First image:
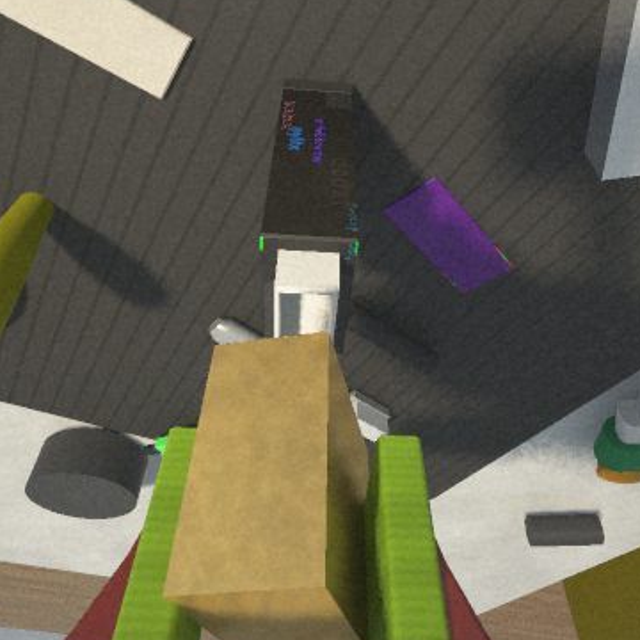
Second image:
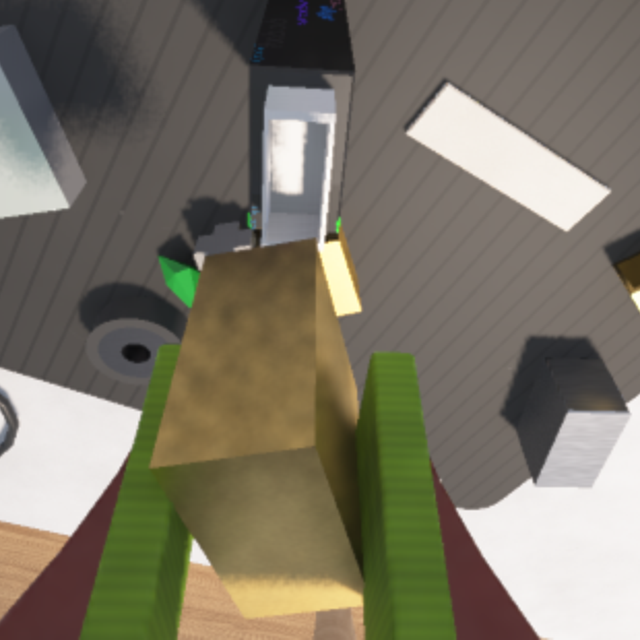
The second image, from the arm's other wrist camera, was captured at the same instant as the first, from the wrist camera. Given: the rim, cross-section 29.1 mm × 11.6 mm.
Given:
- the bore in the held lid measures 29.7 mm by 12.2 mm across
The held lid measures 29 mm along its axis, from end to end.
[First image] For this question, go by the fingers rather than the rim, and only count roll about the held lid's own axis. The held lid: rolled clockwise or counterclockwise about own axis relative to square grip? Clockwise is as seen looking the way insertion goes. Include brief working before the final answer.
Across its leading end, its midline runs from (251, 408) to (350, 397)
Square in the fingers, that would run from (248, 400) to (351, 405)
So it's rolled about 15° counterclockwise
=> counterclockwise
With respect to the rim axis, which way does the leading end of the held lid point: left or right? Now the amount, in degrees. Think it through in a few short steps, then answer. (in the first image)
Leading end at (300, 403)
20 mm back along its center line: (292, 546)
If it were straight, that would be at (292, 546)
The difference has a component of 0.3 px left
At about 8.0 px/mm, that's 0.3 / 8.0 = 0.0 mm
Its back end leans asin(0.0 / 20) = 0° that way
=> 0 deg
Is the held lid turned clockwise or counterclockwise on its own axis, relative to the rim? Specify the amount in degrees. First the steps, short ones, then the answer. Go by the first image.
Across its leading end, its midline runs from (251, 408) to (350, 397)
Matched to the rim, that would run from (248, 400) to (351, 405)
So it's rolled about 15° counterclockwise
=> 15 deg counterclockwise
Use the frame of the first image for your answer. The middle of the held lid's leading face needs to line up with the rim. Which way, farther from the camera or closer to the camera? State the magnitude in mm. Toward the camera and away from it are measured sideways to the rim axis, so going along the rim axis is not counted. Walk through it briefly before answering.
The first image: leading end at (300, 403), rim at (303, 337)
The second image: leading end at (287, 327), rim at (295, 185)
Let g be the gap along the axis, d the offset away from the first image's camera, and s the offset to the right in the first image
s ≈ 0.0 mm
In the first image it looks 9.8 mm out along the axis: 0.79 g + 0.61 d = 9.8
In the second image it looks 21.5 mm out along the axis: 0.56 g - 0.83 d + 0.01 s = 21.5
Solving: g = 21.3 mm, d = -11.5 mm
=> 11.5 mm farther
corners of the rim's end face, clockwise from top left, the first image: (274, 285), (339, 289), (328, 381), (274, 378)
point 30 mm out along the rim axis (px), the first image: (295, 494)
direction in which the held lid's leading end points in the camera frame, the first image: [0.00, -0.66, 0.75]
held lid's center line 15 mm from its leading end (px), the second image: (282, 419)
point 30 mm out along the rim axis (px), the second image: (287, 318)
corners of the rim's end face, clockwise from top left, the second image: (264, 109), (335, 113), (323, 251), (261, 248)
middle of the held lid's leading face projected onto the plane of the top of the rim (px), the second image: (293, 237)
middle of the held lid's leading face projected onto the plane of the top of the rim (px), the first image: (306, 298)
